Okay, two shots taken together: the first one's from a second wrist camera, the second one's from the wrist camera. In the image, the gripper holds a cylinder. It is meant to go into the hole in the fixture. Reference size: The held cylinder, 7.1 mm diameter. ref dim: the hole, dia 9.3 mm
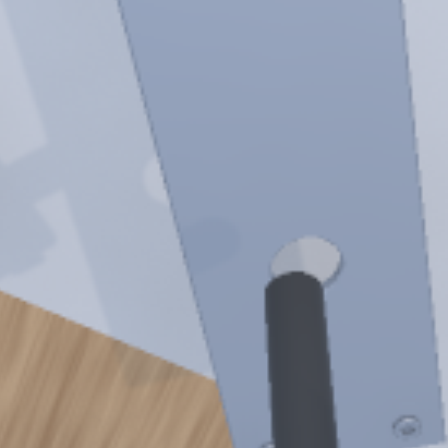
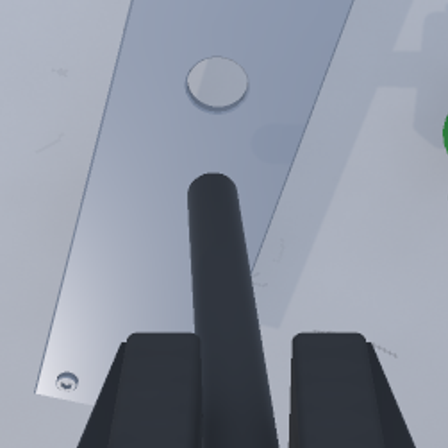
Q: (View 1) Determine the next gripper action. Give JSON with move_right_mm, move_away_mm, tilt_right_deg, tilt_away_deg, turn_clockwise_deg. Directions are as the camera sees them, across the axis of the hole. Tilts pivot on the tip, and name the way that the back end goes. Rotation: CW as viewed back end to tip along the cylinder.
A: {"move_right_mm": 2.1, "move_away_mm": 8.7, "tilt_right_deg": 4, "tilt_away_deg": -5, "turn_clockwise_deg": 0}
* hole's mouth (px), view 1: (306, 268)
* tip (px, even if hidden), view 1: (293, 289)
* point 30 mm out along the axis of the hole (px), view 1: (336, 419)
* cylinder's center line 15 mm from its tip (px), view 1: (300, 380)
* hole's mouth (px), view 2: (217, 86)
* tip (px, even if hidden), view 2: (212, 192)
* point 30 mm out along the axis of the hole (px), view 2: (209, 199)
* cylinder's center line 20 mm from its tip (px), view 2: (221, 277)
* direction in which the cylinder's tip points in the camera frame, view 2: [-0.09, -0.38, 0.92]
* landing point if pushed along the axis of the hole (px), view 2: (215, 136)
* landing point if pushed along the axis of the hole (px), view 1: (280, 217)

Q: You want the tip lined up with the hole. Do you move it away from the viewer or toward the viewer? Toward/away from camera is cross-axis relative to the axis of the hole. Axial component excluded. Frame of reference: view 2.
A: toward

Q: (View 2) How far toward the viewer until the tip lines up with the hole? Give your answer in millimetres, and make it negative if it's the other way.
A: 9
